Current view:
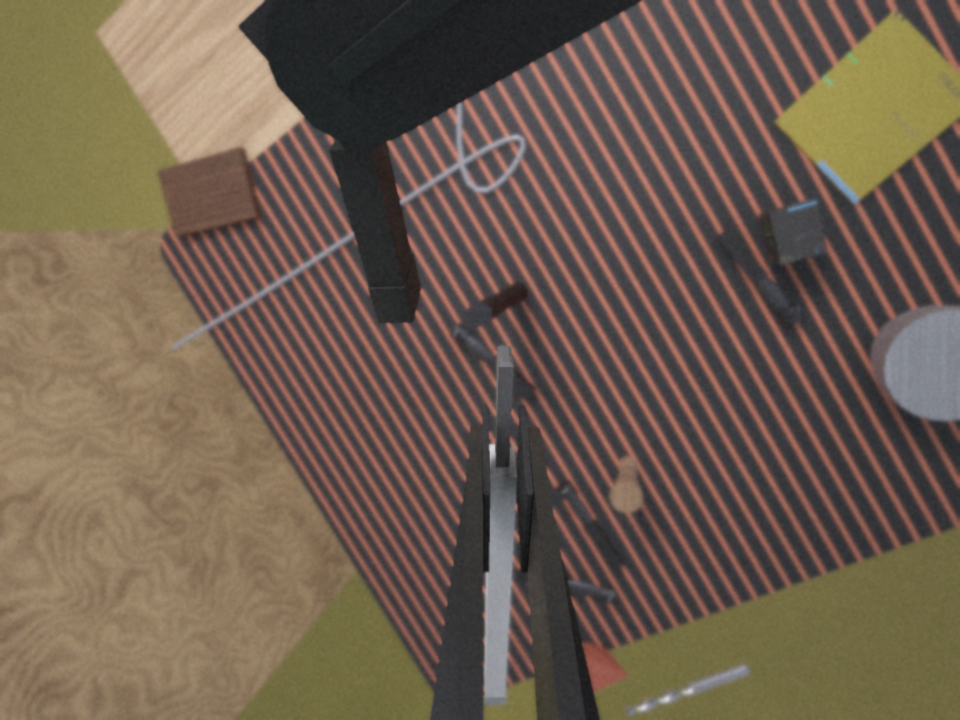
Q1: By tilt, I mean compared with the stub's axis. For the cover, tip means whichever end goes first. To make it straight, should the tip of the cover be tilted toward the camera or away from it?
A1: The tip should be tilted 8° toward the camera.
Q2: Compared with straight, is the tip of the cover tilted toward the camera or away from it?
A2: The tip is tilted 8° away from the camera.
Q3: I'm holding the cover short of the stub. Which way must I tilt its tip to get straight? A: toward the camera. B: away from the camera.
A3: A
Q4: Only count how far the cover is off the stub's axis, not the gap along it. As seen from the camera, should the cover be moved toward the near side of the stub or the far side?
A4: near
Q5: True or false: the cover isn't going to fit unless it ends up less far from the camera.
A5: True
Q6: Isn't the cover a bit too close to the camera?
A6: No
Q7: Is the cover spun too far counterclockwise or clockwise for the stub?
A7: Clockwise
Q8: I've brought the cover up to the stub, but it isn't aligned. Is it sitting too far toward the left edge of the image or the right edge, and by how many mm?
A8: The left edge, 20 mm
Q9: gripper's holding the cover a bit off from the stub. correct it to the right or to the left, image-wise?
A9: to the right
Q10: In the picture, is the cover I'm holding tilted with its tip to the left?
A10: No
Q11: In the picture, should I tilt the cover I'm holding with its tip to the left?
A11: Yes
